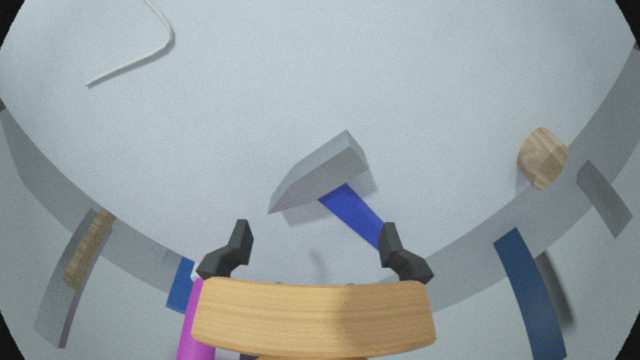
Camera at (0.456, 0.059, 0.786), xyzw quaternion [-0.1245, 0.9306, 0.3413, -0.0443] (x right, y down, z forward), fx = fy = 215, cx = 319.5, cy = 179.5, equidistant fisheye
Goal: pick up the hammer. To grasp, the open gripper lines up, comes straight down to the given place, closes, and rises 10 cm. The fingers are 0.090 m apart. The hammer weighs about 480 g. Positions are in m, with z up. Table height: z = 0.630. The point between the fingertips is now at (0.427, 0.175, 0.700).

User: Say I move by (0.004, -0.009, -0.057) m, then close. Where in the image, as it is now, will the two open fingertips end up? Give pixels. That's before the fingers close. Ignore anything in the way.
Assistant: (262, 168) and (367, 170)

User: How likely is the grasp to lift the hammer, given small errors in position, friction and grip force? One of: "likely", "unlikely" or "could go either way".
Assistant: likely
